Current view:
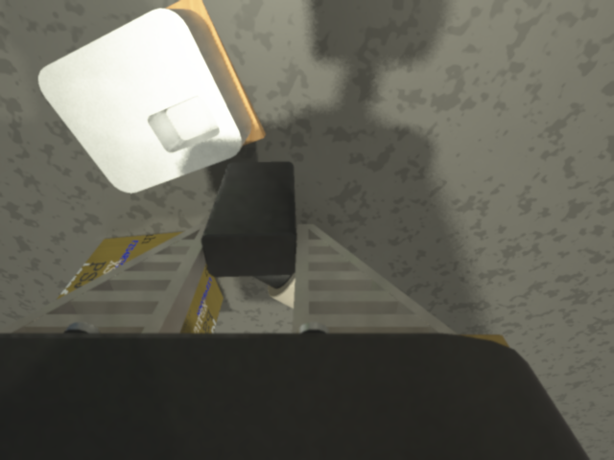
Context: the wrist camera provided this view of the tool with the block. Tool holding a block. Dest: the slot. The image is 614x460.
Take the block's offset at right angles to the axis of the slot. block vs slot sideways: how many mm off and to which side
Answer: 32 mm, right

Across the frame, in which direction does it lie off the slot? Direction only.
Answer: right

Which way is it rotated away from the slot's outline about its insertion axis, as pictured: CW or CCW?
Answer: CW

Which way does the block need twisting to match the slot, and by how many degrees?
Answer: Counterclockwise, 21°

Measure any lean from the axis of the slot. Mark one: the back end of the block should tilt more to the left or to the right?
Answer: left

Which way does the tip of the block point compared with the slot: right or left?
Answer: Left

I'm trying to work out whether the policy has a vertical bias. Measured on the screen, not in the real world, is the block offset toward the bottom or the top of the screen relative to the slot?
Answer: Bottom

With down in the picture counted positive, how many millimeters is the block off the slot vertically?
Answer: 17 mm
